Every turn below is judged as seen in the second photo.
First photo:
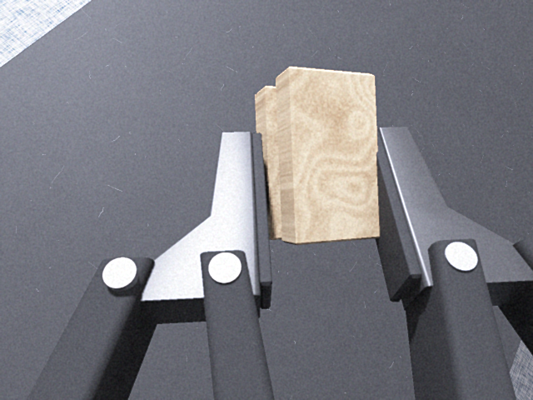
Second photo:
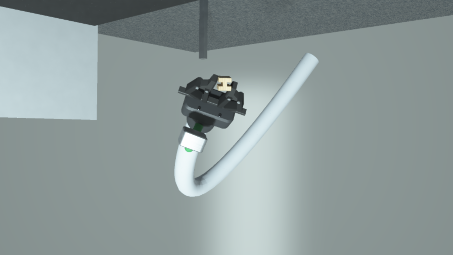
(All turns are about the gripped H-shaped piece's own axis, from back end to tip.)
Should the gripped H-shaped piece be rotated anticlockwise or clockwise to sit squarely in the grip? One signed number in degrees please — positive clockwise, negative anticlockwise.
18.3
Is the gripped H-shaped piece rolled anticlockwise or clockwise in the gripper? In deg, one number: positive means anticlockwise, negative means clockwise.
18.3
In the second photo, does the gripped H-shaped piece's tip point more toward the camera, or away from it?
Toward
